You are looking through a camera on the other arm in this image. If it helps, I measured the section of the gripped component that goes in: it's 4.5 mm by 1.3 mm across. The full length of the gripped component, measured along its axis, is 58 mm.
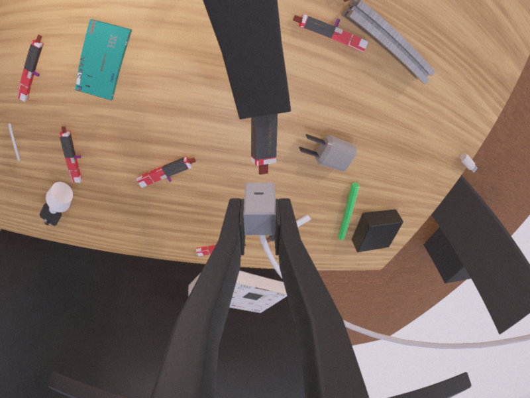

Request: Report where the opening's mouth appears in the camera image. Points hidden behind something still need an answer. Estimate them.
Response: [258, 193]
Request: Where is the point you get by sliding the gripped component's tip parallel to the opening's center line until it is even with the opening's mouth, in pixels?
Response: [263, 191]
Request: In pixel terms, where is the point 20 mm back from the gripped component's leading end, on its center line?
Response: [264, 129]
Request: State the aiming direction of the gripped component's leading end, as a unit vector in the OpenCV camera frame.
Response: [-0.01, 0.86, 0.51]
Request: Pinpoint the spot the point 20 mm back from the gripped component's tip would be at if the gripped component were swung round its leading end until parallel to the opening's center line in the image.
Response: [263, 134]
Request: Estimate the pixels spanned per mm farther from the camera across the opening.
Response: 1.5
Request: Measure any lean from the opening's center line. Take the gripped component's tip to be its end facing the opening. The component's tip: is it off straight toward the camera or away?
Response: Toward, by 14°.
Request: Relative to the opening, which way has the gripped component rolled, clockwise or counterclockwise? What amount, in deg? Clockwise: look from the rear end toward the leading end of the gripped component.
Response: Hard to tell from this view: somewhere between 6° counterclockwise and 41° counterclockwise. I'd look again from closer, or from another side.
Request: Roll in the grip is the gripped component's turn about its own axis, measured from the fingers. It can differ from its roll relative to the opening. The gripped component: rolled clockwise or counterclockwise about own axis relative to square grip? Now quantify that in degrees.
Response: Can't tell exactly from this view: probably between 3° counterclockwise and 38° counterclockwise. I'd look again from closer, or from another side.
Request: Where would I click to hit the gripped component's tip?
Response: [263, 173]
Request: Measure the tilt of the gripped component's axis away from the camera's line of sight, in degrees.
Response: 64°
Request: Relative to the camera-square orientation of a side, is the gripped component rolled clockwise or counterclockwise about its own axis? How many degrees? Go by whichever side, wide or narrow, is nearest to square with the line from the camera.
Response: Hard to tell from this view: somewhere between 18° counterclockwise and 54° counterclockwise. I'd look again from closer, or from another side.
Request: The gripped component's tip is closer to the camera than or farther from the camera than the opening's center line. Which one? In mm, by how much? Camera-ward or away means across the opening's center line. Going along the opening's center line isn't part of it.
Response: farther, 1 mm
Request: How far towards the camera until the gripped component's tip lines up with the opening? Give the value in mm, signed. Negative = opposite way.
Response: 1
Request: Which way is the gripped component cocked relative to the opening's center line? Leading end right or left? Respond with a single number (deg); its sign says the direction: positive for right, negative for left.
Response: 0
